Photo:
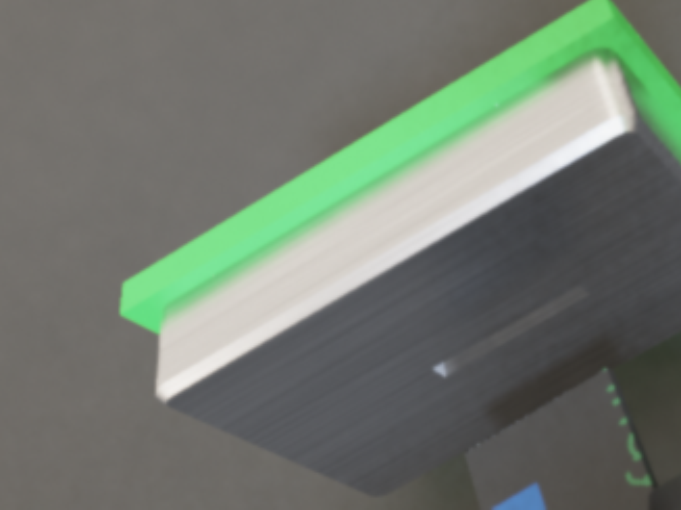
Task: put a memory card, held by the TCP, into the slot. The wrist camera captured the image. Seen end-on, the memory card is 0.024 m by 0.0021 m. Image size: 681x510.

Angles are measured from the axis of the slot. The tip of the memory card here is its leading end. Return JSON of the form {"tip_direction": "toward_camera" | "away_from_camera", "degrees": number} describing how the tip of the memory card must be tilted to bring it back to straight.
{"tip_direction": "away_from_camera", "degrees": 10.1}

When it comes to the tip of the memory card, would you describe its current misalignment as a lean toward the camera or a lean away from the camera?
Toward

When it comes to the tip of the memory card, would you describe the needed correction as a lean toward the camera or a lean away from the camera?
Away

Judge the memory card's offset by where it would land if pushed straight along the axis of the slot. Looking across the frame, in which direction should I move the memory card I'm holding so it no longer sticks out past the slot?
To the left.

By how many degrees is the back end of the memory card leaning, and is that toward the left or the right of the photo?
6.1°, toward the right.

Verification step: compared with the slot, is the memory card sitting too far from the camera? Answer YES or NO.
YES

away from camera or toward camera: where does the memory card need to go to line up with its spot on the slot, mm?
toward camera, 3 mm

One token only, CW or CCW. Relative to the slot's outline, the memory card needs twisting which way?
CW

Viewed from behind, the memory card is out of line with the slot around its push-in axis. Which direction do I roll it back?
Clockwise

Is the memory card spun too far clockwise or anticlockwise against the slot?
anticlockwise
